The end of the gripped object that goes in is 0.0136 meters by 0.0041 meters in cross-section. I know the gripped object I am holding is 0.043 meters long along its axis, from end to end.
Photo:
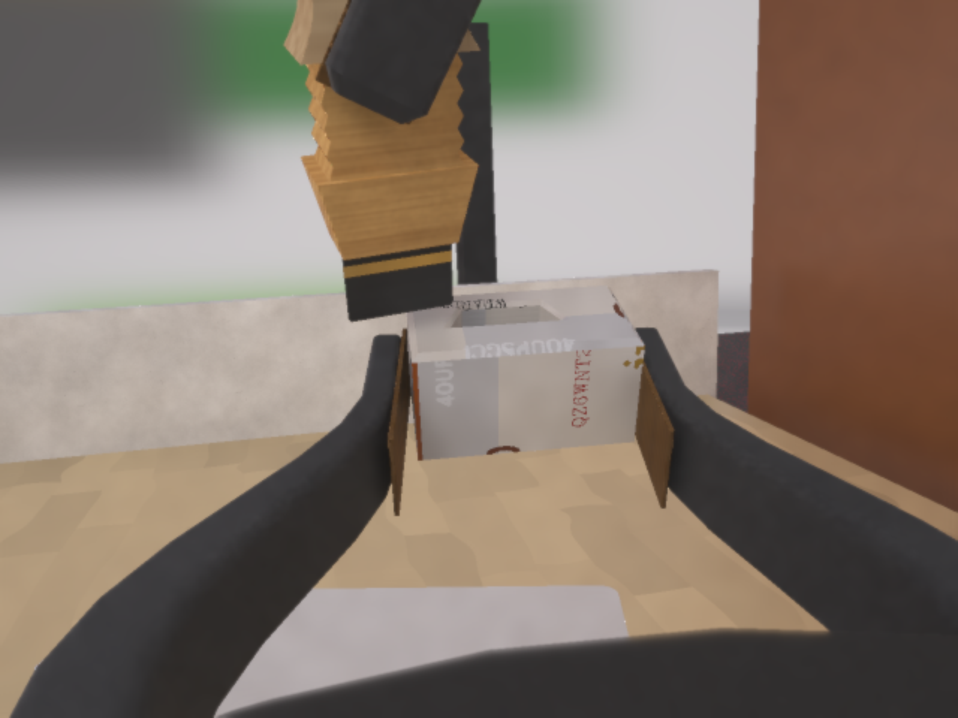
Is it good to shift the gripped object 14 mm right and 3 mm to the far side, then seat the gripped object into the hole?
No. Roll the gripped object 13° clockwise, as seen from its rear end. Then make that move, and push it straight in.
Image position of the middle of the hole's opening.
(503, 313)
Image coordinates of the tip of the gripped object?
(397, 306)
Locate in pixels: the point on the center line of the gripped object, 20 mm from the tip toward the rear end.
(387, 152)
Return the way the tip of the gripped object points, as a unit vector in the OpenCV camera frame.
[0.01, 0.86, 0.52]
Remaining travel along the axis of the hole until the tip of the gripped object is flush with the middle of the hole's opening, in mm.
3 mm
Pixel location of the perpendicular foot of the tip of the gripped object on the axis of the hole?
(503, 292)
